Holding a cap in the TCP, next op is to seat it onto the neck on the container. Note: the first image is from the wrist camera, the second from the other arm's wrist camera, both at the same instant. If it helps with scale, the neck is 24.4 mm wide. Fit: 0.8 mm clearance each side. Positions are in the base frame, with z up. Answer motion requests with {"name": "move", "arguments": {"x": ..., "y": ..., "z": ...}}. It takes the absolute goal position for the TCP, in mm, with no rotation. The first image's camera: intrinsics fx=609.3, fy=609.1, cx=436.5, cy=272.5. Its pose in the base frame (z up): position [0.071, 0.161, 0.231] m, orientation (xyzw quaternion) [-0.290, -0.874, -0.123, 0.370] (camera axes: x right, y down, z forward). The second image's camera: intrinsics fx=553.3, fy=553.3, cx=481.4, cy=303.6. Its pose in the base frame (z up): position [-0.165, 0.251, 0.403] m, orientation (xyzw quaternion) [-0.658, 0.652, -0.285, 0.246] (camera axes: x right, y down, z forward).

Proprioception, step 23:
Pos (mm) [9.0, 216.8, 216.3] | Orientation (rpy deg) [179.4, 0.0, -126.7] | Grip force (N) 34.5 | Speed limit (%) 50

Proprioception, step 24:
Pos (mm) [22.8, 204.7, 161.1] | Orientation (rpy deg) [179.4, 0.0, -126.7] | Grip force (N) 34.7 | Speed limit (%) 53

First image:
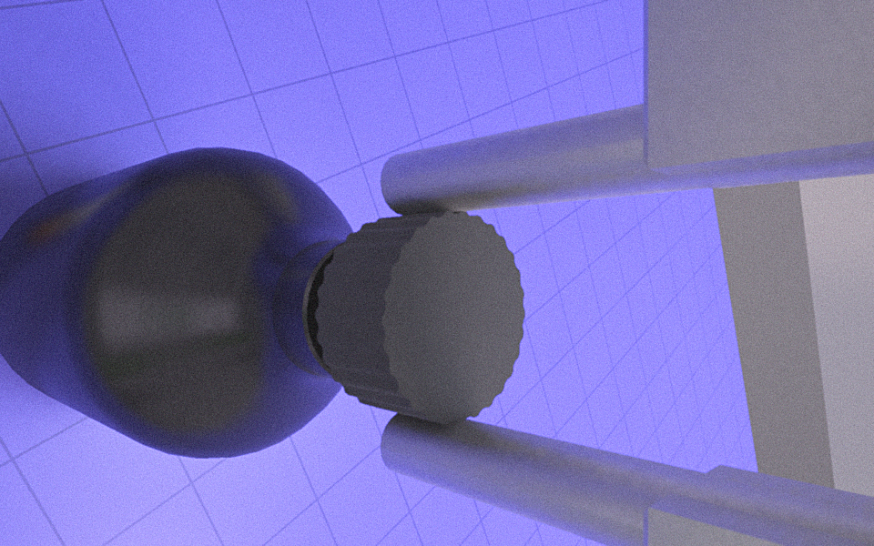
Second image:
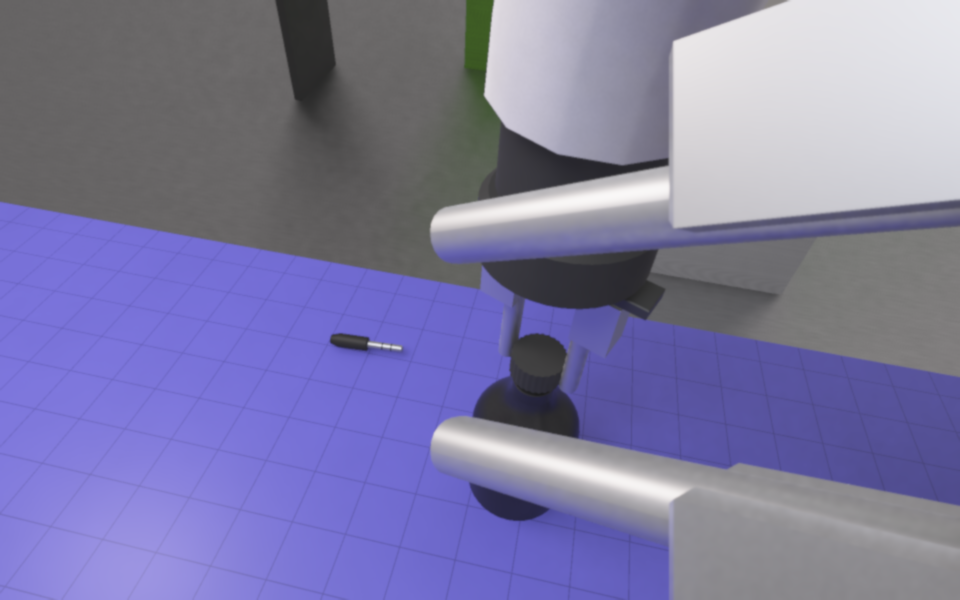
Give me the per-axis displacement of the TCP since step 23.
[13.8, -12.1, -55.2]
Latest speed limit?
53%
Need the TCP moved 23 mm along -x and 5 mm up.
{"name": "move", "arguments": {"x": -0.2, "y": 204.7, "z": 166.1}}
